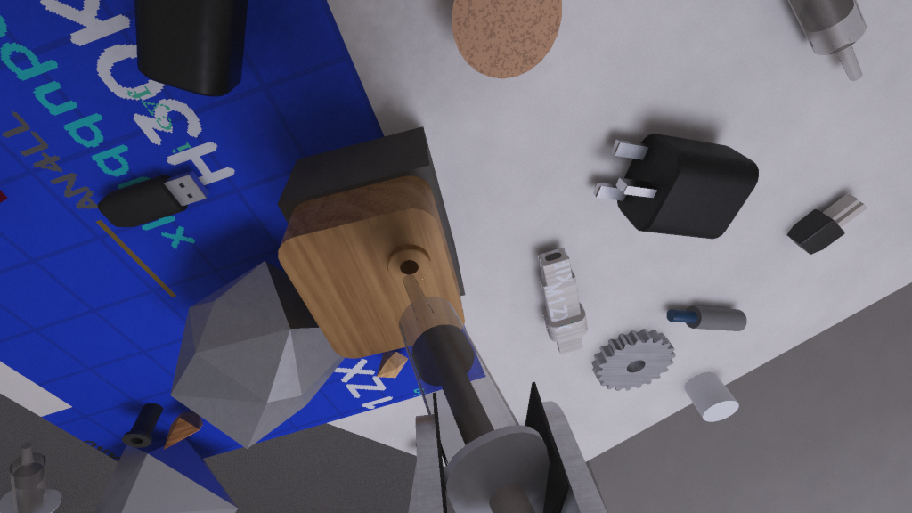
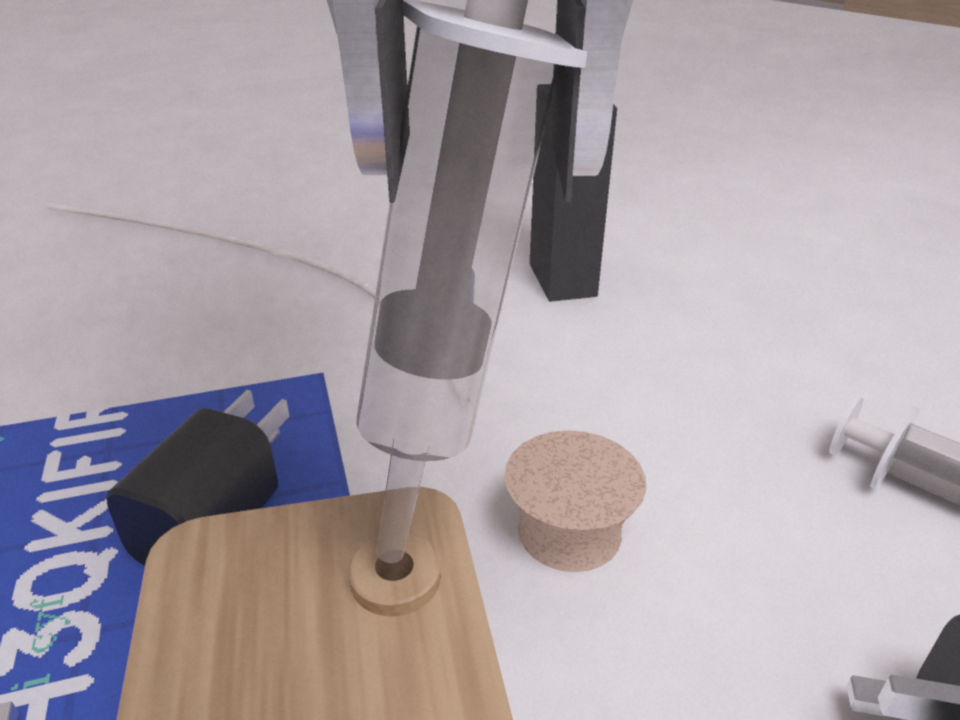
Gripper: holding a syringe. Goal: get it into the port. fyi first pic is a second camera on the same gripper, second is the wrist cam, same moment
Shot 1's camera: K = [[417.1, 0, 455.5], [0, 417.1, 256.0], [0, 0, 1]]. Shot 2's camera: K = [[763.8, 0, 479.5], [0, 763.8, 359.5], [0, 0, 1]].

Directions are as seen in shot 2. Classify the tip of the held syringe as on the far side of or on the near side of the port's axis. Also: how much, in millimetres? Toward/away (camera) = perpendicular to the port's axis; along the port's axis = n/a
near side, 1.5 mm
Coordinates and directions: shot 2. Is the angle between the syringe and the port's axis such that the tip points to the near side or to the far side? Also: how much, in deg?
near side, 6.3°
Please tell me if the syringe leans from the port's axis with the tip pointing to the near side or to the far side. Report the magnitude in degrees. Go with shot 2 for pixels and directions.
near side, 6.3°
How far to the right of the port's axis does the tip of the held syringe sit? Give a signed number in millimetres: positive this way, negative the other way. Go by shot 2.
-0.6
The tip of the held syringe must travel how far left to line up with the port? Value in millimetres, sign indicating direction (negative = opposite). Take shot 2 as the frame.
-0.6
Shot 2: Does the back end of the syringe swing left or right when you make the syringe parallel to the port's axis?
left
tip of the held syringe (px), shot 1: (409, 280)
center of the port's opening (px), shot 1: (409, 267)
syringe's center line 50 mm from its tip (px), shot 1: (455, 384)
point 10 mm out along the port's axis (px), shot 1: (410, 286)
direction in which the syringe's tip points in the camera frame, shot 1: [-0.32, -0.45, 0.84]
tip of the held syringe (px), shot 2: (389, 553)
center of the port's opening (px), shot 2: (394, 565)
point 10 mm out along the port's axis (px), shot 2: (390, 523)
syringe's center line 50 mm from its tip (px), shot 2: (446, 260)
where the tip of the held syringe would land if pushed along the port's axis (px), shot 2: (391, 573)
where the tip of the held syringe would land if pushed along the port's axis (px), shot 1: (408, 271)
